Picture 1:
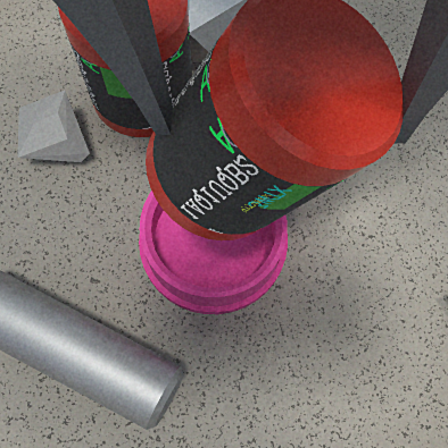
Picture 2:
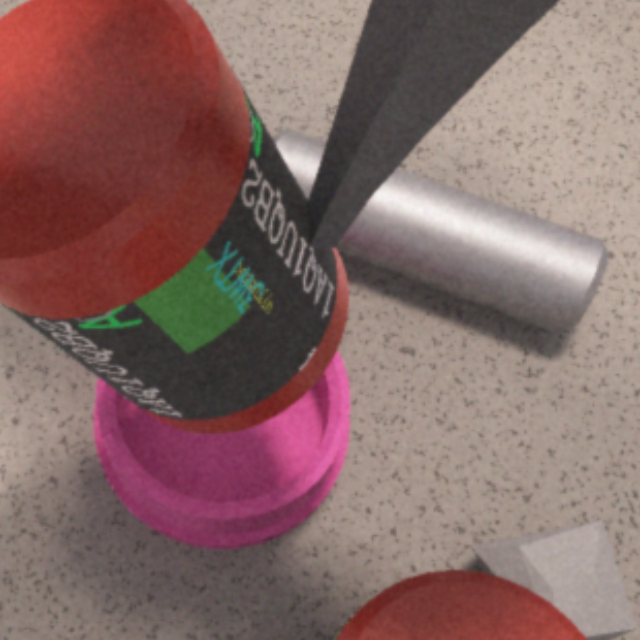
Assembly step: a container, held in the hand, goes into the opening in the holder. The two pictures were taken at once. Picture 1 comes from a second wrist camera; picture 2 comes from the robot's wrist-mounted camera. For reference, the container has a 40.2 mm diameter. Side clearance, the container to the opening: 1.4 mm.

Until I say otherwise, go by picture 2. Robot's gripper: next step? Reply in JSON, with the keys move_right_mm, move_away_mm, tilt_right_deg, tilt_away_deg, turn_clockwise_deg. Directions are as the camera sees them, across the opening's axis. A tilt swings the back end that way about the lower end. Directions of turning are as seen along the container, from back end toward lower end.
{"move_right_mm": -0.1, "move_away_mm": 1.4, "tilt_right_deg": 22, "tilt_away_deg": 1, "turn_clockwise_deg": 0}
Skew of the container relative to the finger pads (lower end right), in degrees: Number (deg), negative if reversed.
27
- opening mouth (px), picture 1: (214, 224)
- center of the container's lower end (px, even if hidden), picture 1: (214, 172)
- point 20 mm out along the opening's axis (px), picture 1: (214, 203)
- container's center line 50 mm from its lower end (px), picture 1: (305, 90)
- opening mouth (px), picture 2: (221, 394)
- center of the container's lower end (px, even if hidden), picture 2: (227, 318)
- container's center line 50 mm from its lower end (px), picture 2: (82, 155)
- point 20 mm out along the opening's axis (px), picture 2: (224, 356)
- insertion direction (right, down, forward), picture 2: [0.08, 0.38, 0.92]
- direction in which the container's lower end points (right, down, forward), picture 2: [0.44, 0.36, 0.82]
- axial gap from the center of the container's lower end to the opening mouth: 40 mm
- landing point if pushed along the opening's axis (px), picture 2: (221, 400)
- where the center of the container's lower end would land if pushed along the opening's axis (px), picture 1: (214, 220)
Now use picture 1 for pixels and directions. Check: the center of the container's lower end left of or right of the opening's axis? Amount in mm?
0 mm
